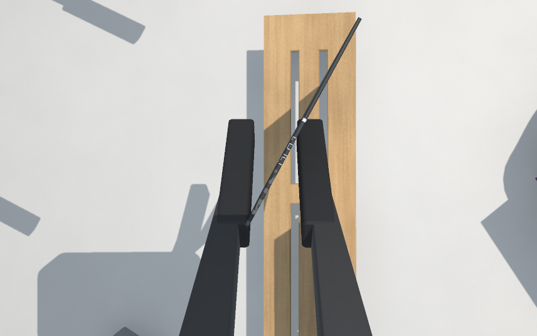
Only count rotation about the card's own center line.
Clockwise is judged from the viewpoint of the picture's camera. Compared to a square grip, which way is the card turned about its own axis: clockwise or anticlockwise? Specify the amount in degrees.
Clockwise, 29 degrees
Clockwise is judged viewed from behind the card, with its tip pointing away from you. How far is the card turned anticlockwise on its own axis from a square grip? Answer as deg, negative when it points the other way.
-29
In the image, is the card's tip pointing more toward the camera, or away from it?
Away
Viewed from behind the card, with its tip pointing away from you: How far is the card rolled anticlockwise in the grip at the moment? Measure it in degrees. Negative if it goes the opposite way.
-29
